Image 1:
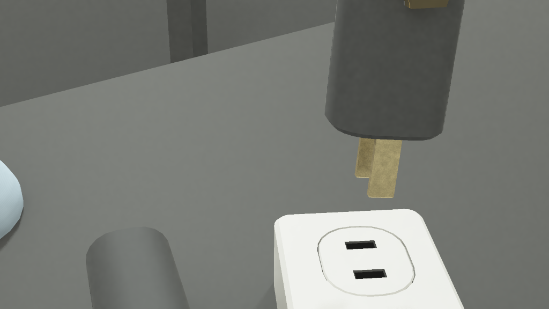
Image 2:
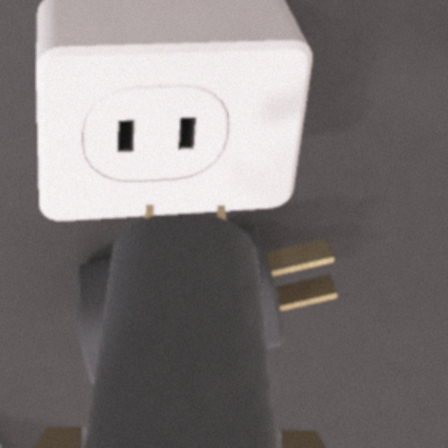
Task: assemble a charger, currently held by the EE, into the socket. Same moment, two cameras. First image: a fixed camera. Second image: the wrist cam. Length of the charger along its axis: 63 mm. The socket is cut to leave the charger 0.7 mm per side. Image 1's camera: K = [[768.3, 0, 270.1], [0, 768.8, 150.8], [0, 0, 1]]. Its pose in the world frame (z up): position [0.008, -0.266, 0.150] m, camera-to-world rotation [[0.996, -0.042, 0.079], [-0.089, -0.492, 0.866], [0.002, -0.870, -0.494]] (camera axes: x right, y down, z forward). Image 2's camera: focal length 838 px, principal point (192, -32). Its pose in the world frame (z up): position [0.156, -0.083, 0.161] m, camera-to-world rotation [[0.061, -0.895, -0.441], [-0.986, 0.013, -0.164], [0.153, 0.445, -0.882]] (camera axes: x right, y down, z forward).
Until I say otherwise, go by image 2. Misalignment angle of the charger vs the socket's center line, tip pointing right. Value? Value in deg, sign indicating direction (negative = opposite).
+8

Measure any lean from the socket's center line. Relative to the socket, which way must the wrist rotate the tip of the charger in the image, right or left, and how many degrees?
Left, 8 degrees
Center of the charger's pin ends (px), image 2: (185, 217)
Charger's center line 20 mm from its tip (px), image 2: (184, 297)

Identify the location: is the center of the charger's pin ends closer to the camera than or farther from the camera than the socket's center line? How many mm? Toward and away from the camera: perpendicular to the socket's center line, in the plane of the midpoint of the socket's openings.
0.5 mm farther
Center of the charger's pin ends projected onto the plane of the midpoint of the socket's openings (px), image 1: (367, 264)
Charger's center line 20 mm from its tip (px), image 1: (384, 110)
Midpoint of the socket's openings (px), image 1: (365, 259)
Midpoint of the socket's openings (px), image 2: (156, 134)
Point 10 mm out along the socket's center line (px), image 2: (162, 166)
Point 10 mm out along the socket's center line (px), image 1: (367, 228)
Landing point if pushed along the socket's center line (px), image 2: (168, 134)

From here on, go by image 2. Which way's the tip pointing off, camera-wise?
Away from the camera.
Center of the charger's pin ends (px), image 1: (373, 186)
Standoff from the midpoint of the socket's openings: 24.3 mm

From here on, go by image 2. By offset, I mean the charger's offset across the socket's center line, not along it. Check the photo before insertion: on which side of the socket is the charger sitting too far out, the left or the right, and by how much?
The right, 2.3 mm

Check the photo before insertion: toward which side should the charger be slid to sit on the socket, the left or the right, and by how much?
The left, 2.3 mm
